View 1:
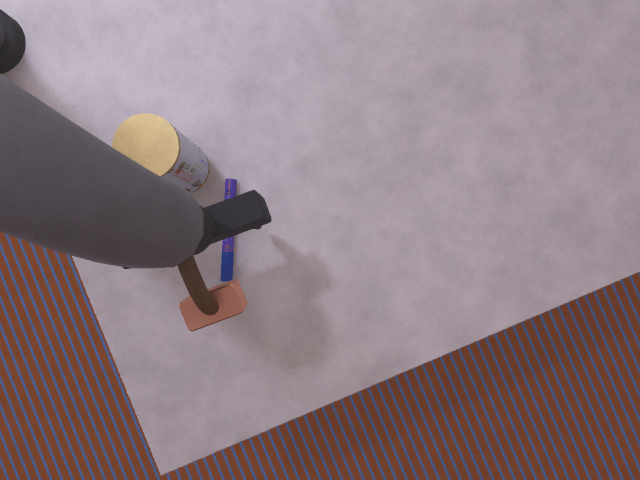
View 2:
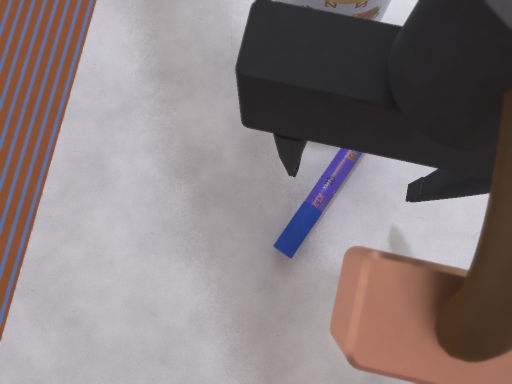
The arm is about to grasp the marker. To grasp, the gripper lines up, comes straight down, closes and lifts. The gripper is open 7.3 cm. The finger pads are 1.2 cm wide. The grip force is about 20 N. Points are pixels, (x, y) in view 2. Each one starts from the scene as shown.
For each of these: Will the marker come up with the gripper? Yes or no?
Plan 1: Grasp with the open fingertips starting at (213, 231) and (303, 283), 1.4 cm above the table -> No
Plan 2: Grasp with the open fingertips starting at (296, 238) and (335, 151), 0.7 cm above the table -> No
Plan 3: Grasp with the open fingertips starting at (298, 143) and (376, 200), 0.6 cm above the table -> Yes
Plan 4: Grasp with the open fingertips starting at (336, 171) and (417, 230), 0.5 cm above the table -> No
